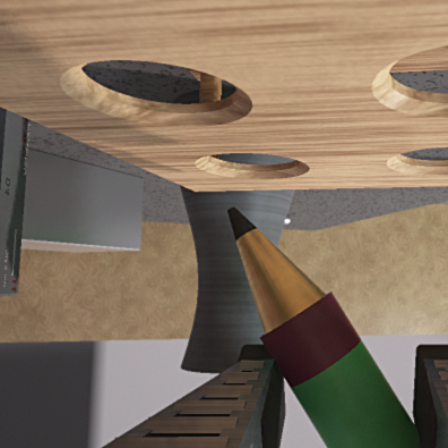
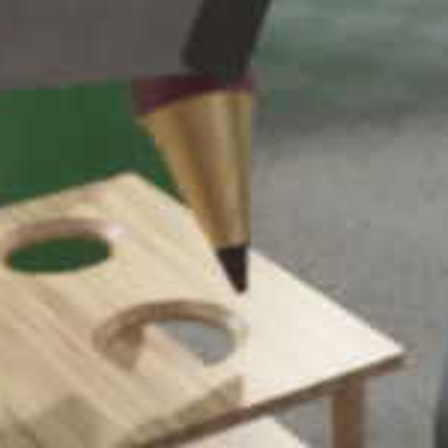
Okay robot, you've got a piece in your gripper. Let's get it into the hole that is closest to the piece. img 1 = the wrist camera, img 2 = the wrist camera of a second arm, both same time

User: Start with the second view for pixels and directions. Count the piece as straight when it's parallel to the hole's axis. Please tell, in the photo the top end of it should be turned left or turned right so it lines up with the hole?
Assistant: right

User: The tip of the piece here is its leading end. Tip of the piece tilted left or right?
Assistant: Right

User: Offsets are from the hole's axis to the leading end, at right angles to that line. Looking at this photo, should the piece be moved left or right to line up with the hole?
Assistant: It should be moved left.

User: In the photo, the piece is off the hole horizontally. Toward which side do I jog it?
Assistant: The left side

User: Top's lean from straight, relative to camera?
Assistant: 31° away from the camera.

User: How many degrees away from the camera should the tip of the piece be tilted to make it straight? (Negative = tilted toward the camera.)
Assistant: 31°

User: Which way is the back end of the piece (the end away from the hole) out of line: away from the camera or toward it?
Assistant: Away from the camera

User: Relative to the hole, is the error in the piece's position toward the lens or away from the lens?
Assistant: Toward the lens

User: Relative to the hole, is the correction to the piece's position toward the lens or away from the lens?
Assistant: Away from the lens
